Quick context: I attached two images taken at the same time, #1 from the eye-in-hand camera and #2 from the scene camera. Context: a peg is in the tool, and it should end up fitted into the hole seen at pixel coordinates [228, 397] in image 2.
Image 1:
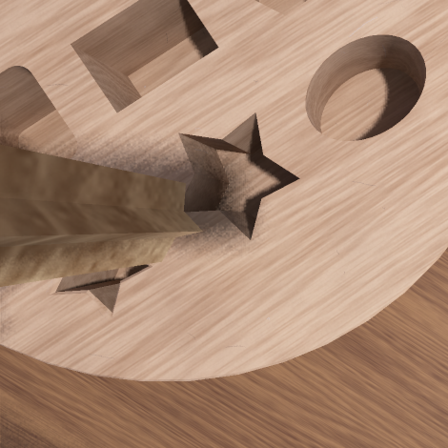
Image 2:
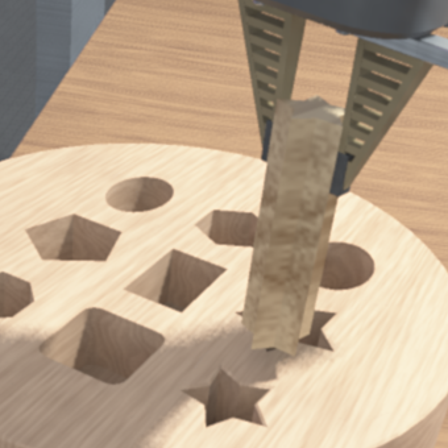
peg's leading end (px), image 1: (160, 218)
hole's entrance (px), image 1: (96, 264)
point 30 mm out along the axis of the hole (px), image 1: (23, 273)
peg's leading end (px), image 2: (274, 334)
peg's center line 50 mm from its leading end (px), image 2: (293, 233)
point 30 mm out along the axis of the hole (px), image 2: (238, 337)
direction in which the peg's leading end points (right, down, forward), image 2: [-0.13, 0.84, 0.52]
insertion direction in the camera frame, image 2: [-0.13, 0.84, 0.52]
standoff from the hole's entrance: 11 mm
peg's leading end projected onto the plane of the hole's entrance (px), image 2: (270, 355)
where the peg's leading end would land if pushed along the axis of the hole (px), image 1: (177, 219)
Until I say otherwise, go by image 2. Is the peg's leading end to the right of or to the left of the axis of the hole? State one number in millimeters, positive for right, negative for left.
14
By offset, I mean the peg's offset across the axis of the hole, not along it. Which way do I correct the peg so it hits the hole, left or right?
left
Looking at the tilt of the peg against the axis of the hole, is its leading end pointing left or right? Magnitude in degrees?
0°
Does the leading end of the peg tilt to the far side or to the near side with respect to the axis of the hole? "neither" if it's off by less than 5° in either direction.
neither
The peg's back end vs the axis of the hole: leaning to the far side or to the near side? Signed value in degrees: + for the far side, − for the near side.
0
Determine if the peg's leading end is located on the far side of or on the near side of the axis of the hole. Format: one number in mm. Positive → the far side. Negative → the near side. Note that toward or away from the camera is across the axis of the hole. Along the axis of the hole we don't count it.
33
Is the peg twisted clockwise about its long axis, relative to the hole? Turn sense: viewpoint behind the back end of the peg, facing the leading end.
yes
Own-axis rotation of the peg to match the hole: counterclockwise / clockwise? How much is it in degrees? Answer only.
counterclockwise, 15°
